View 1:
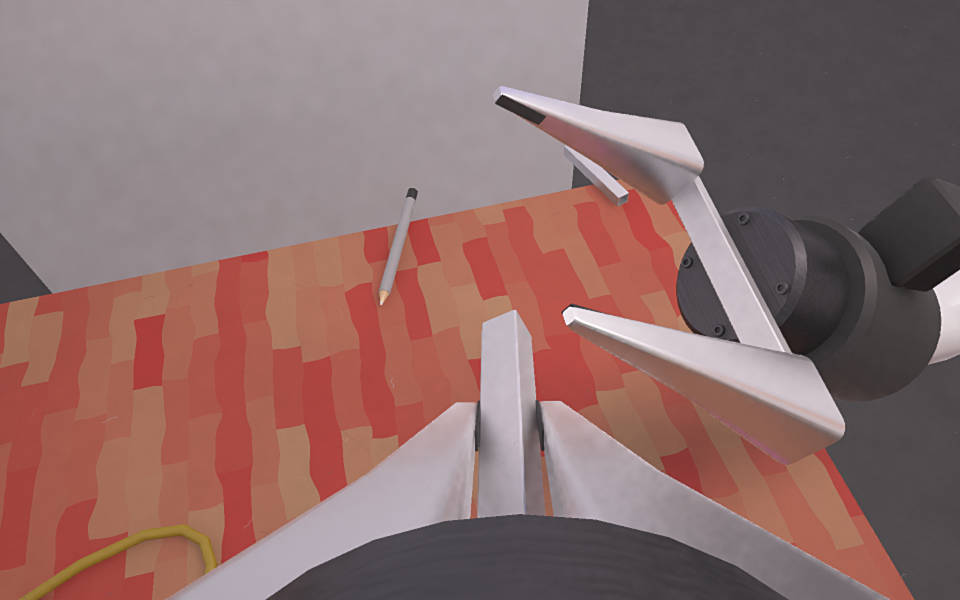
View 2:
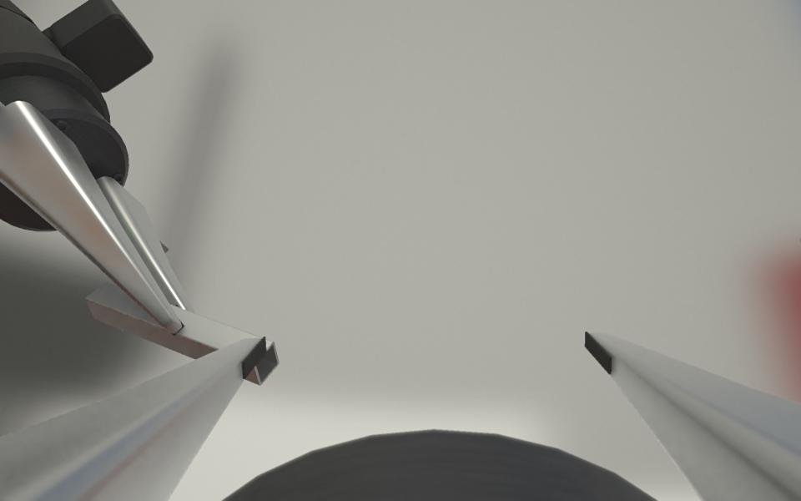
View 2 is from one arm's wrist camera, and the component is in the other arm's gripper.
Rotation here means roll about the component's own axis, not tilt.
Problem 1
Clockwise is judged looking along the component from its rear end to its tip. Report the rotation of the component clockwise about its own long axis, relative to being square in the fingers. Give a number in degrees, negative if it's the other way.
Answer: -25
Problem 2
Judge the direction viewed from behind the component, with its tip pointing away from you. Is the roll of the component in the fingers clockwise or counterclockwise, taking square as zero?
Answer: Counterclockwise
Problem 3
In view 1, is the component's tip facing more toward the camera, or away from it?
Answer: Away
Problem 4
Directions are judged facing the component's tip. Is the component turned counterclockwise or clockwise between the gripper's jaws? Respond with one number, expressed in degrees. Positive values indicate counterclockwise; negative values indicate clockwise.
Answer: -25
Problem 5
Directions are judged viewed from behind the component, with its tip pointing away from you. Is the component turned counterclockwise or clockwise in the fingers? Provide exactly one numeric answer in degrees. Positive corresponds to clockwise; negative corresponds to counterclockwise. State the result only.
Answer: -25
